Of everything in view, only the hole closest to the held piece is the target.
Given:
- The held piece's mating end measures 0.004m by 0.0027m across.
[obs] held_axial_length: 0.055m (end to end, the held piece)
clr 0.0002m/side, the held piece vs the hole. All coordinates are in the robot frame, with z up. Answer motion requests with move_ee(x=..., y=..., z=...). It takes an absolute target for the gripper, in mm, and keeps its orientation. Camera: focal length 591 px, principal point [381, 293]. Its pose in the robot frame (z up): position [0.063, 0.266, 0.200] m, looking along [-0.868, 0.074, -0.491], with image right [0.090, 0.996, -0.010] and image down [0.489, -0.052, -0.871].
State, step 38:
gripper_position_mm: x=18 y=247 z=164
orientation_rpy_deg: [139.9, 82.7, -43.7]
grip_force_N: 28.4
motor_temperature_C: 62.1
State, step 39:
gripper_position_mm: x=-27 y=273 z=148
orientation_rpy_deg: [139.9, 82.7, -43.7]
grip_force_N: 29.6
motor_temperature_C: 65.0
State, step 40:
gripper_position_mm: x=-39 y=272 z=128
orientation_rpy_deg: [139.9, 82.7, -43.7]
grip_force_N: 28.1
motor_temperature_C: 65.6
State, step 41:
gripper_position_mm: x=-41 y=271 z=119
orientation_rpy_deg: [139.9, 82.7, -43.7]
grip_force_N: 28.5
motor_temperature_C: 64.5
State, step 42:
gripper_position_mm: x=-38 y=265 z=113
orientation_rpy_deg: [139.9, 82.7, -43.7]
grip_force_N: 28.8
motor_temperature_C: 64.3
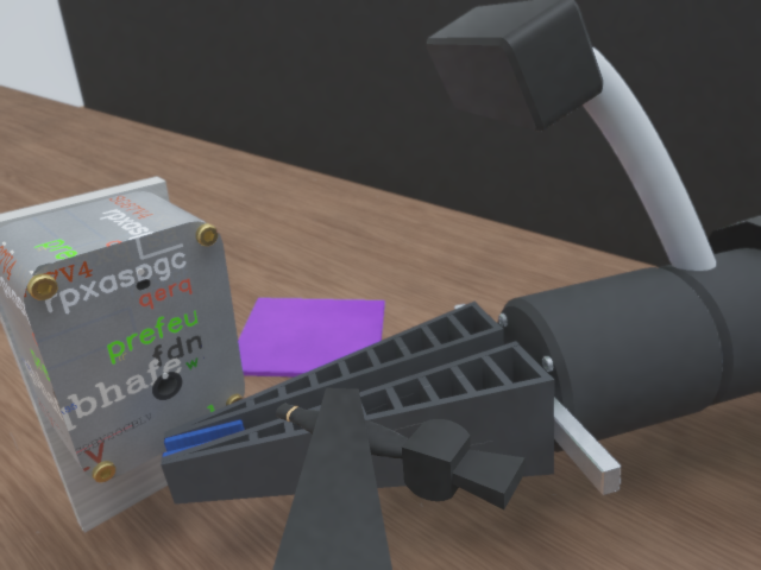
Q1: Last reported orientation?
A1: [139.9, 82.7, -43.7]

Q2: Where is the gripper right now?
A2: x=-38 y=265 z=113

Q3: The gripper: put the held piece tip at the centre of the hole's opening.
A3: move_ee(x=-93, y=222, z=118)

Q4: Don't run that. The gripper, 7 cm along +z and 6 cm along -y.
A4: move_ee(x=-38, y=205, z=183)
